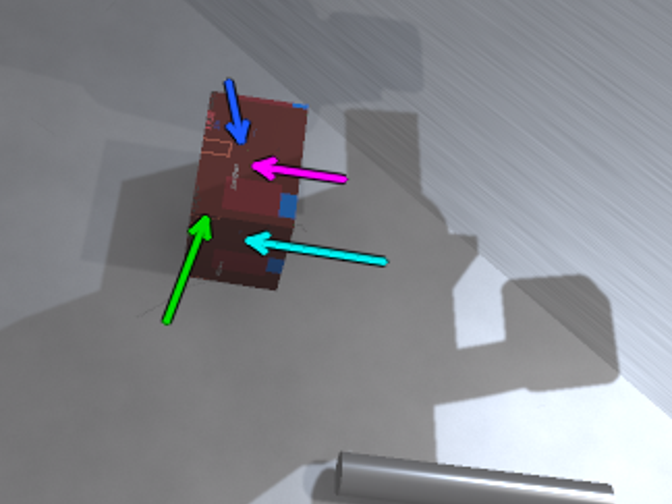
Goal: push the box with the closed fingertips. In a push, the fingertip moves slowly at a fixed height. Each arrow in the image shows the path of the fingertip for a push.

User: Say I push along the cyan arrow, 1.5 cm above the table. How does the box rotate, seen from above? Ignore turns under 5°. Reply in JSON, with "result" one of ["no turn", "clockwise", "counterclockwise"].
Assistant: {"result": "clockwise"}
